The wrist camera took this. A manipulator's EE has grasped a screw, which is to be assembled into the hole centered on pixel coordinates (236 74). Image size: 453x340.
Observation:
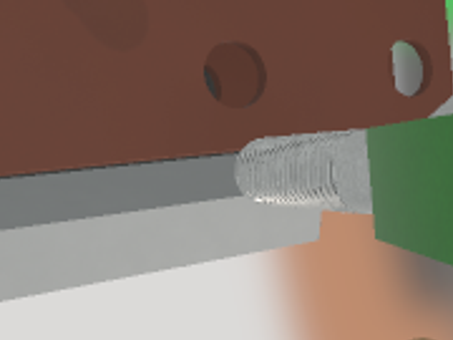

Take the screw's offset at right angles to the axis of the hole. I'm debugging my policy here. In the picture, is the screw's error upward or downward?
Downward
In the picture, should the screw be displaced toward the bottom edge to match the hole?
No
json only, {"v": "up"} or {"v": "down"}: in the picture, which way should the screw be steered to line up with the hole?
{"v": "up"}
